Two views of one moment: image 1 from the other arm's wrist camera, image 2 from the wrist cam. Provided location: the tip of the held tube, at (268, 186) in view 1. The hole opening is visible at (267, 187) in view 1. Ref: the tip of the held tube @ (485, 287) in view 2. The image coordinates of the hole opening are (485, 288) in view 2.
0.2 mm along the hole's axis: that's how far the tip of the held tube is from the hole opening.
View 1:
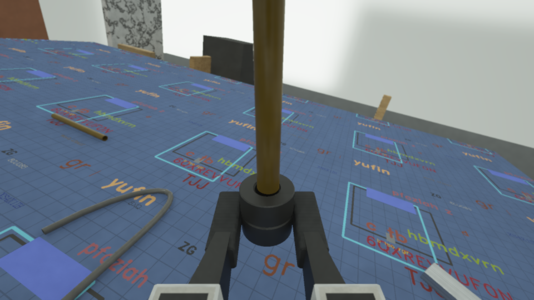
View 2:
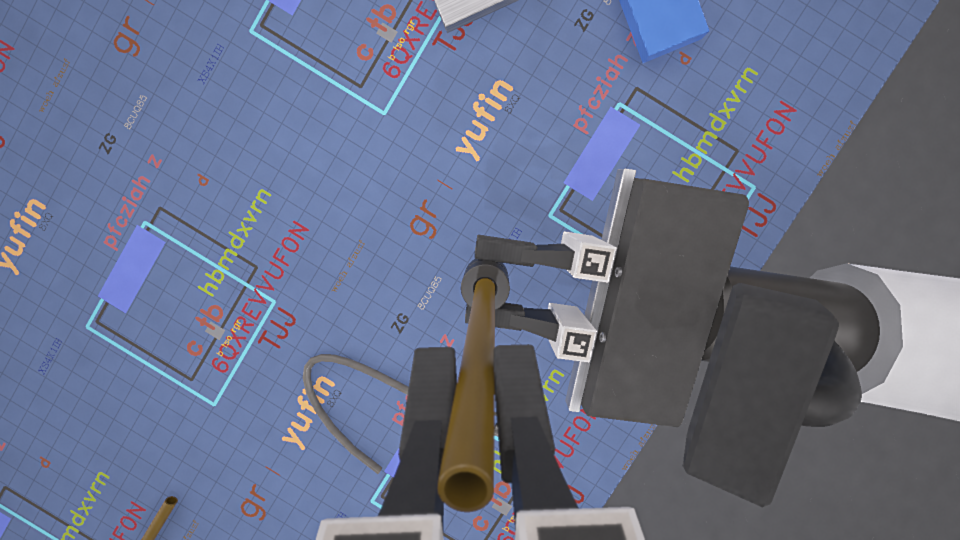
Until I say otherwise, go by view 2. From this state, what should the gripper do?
It's lined up and straight, so guide it straight in.
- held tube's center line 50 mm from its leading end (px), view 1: (268, 59)
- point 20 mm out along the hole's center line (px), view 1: (267, 145)
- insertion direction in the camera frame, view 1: [0.00, 0.87, 0.48]
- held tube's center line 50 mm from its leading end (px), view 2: (481, 326)
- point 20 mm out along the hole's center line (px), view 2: (483, 301)
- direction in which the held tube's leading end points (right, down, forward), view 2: [0.04, -0.22, 0.97]
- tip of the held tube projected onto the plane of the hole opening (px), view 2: (485, 287)
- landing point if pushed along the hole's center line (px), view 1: (268, 187)

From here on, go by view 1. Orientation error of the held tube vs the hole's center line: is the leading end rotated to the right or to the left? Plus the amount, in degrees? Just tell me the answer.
0°
